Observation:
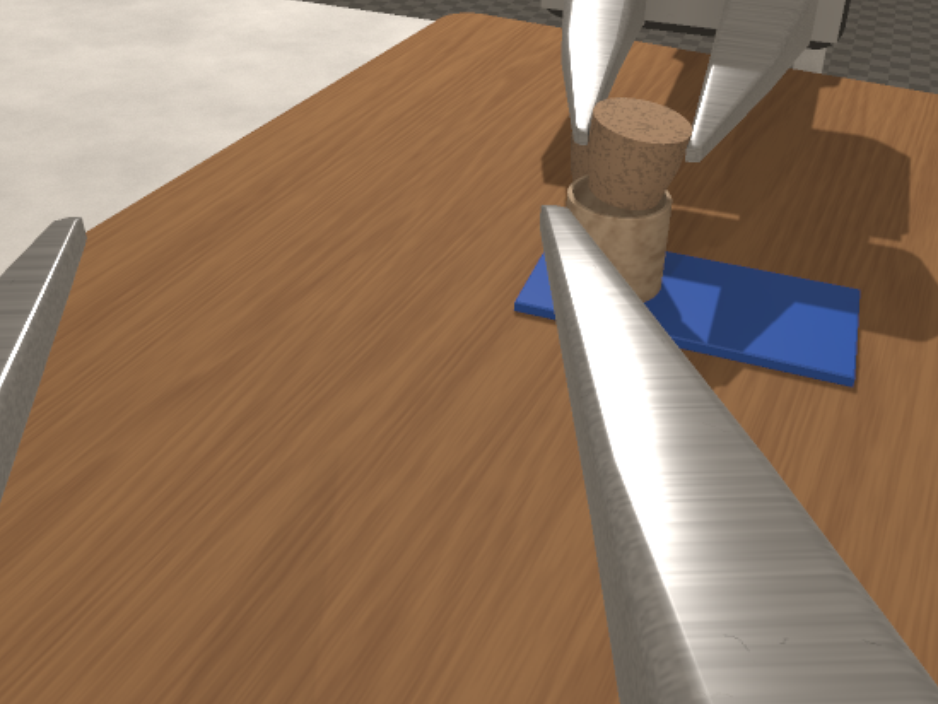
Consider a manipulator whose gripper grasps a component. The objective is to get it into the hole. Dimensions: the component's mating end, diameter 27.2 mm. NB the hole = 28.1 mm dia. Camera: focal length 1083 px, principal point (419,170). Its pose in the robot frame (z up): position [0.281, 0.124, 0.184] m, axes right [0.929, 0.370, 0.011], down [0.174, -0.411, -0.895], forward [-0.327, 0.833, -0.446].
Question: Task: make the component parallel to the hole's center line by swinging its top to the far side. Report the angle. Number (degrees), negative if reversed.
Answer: 1
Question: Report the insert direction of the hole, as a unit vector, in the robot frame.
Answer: [0.00, 0.00, -1.00]
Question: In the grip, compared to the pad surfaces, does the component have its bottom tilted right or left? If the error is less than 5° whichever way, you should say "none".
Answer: Left
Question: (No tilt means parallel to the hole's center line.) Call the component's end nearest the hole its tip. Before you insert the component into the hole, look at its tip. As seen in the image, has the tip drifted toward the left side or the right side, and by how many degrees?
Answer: The left side, 7 degrees
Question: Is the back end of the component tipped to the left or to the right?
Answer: right
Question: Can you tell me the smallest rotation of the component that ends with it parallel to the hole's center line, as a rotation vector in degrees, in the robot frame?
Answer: [0, -8, 0]
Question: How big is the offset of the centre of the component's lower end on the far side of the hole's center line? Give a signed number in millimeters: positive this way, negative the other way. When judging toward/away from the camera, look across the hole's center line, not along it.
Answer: -0.8
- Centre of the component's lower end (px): (623,191)
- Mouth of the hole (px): (619,194)
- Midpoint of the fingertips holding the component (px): (635,146)
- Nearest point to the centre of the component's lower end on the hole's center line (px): (620,189)
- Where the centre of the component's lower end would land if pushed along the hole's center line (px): (623,195)
